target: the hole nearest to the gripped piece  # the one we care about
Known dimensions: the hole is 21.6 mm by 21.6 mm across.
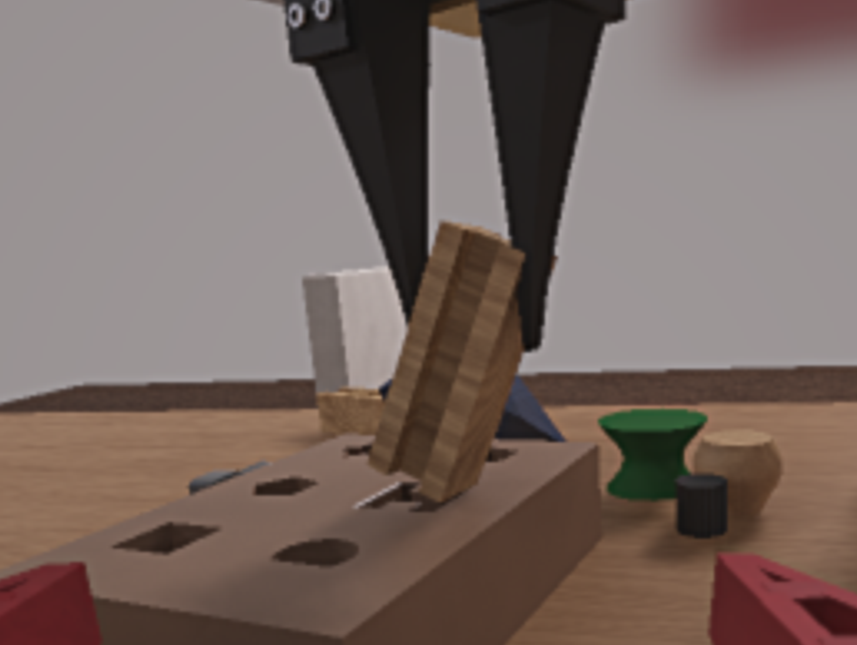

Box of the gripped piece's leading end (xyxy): [367, 451, 476, 500]
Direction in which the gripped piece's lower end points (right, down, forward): [-0.32, 0.89, 0.33]

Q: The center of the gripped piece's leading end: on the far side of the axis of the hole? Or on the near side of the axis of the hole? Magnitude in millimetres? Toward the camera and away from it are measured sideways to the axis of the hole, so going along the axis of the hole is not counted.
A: Can't tell exactly from this view: somewhere between 11.0 mm to the near side and 2.0 mm to the far side. I'd look again from closer, or from another side.

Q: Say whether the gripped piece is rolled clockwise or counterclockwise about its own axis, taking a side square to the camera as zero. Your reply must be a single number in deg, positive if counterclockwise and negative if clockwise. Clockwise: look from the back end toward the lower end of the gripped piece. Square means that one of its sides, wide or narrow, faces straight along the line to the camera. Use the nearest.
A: -22.6
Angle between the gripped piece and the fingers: 23.3 deg
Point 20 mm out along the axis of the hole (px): (407, 419)
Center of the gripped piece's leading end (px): (423, 475)

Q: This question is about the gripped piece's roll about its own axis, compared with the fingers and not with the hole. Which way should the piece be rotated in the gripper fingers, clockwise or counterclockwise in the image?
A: Clockwise

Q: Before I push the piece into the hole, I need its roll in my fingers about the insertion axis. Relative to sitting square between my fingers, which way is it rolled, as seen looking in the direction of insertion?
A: Counterclockwise
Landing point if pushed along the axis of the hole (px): (425, 499)

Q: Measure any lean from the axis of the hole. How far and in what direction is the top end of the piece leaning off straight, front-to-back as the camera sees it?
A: 8.4° toward the camera

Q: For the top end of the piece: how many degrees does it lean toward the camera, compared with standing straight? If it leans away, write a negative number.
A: +8.4°
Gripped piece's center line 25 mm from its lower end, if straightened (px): (414, 375)
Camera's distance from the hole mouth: 21.2 cm
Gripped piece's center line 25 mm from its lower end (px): (454, 382)
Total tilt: 23.3 deg
